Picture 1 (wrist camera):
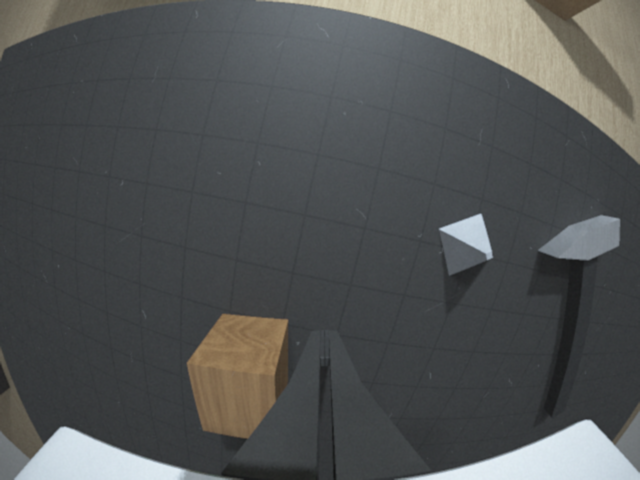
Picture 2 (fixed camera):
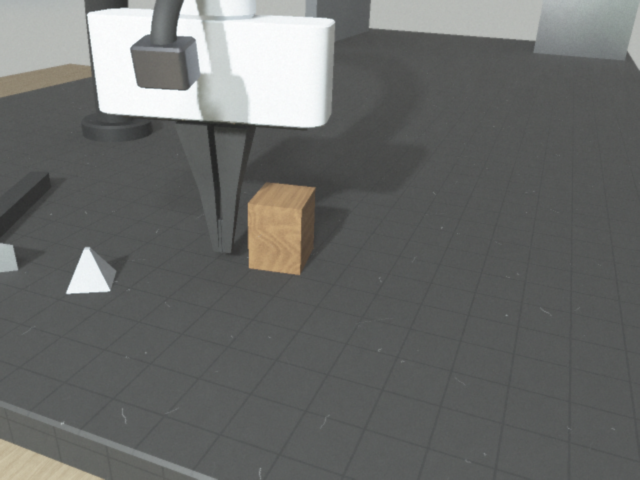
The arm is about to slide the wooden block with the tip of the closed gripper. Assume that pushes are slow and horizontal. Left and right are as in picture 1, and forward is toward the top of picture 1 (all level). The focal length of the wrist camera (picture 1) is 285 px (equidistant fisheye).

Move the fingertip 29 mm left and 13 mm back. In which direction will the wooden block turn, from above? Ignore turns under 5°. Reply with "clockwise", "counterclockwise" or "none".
none
